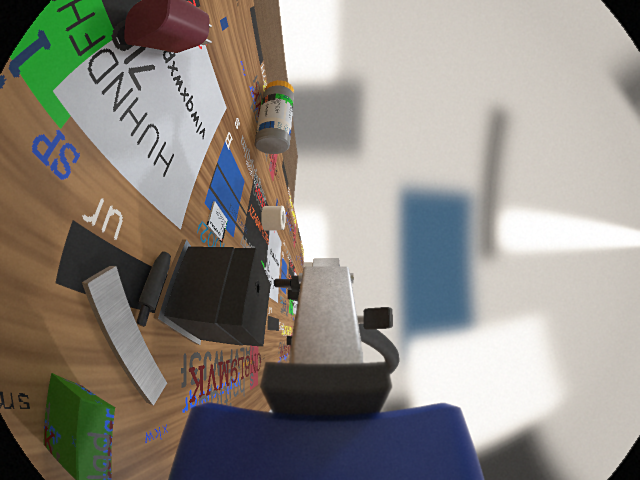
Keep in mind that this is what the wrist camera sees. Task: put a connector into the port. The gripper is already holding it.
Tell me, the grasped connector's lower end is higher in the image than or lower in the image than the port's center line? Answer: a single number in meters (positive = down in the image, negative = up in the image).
-0.0036

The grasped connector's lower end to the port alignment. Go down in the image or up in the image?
down

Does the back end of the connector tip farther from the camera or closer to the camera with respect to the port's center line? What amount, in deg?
Can't tell exactly from this view: somewhere between 22° closer and 7° farther. I'd look again from closer, or from another side.

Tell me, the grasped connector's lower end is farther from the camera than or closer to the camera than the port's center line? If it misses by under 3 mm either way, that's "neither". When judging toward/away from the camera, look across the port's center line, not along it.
neither

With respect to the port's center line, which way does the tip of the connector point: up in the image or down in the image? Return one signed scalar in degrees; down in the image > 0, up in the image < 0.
0

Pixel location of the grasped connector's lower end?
(274, 283)

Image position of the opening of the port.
(258, 288)

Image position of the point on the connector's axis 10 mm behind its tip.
(290, 283)

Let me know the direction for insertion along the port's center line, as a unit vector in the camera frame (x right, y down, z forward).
[-1.00, 0.00, 0.00]

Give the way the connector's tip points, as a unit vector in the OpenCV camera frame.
[-1.00, 0.00, -0.01]

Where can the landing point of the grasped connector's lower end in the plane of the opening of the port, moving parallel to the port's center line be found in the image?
(257, 282)

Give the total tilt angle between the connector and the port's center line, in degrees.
1°
